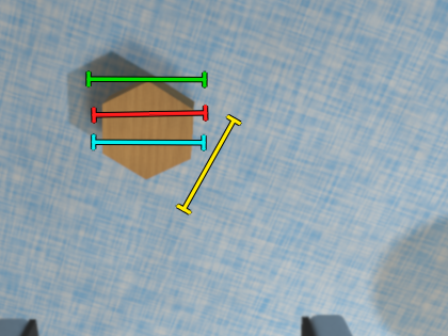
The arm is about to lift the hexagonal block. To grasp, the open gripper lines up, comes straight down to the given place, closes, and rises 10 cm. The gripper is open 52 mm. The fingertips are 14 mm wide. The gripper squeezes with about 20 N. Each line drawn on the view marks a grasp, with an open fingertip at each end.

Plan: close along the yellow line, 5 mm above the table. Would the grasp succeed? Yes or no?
No
